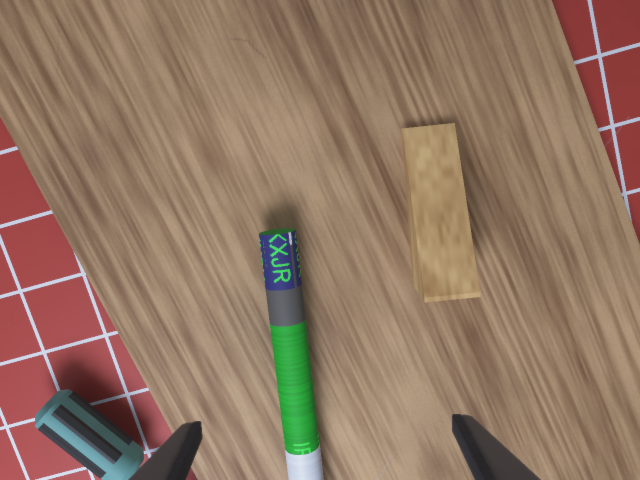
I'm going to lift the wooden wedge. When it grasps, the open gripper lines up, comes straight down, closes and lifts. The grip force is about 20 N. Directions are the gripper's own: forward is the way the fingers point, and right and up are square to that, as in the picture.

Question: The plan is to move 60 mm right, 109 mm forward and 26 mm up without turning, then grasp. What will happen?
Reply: It's held firmly, and lifts cleanly.

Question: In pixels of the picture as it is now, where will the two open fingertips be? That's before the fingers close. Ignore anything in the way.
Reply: (389, 240) and (529, 236)

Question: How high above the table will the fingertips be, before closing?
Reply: 5 mm

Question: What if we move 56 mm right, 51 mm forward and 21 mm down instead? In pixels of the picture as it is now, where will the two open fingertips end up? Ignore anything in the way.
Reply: (399, 404) and (576, 399)

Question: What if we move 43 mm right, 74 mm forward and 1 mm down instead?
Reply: (355, 328) and (516, 324)
